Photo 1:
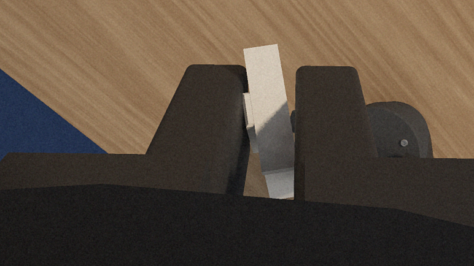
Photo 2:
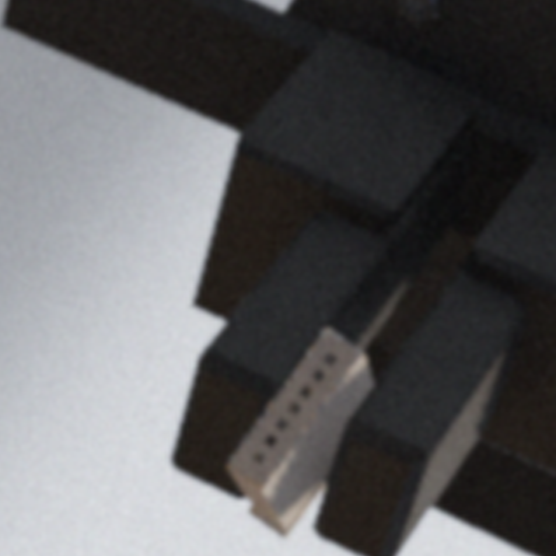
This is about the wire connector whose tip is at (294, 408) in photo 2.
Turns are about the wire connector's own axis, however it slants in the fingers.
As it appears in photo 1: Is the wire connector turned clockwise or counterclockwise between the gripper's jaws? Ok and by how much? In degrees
counterclockwise, 10.2°
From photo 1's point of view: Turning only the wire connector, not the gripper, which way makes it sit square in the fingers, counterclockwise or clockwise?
clockwise
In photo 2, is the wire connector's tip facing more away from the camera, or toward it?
toward
